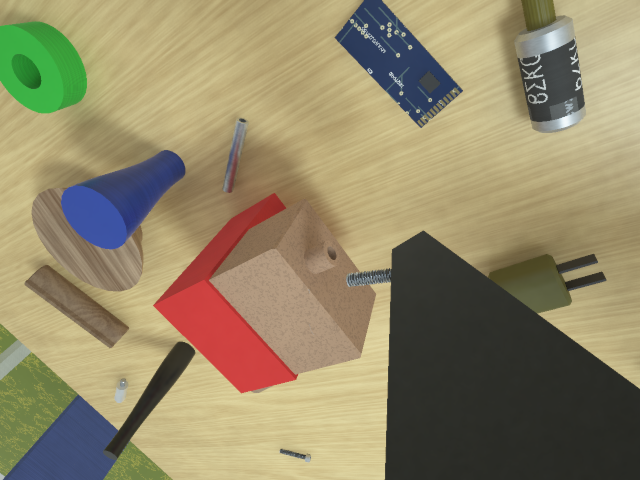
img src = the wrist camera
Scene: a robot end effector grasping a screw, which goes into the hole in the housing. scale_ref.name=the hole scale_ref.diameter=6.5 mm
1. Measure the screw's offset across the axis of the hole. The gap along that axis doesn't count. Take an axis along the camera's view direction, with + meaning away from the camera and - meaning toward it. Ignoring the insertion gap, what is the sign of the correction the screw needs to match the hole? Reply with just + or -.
+

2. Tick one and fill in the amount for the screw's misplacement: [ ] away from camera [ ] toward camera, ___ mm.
Toward camera, 27.8 mm

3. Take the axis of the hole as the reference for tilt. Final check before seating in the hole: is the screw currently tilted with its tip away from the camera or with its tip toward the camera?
It is tilted with its tip 7° toward the camera.

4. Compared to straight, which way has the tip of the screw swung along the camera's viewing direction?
Toward the camera

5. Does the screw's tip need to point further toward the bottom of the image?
Yes

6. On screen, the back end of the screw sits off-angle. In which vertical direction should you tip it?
Up

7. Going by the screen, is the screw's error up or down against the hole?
The error is down on the screen.

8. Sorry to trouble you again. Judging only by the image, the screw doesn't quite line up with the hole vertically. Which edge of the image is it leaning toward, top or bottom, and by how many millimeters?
Bottom, 12.2 mm

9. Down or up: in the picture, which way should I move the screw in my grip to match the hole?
up
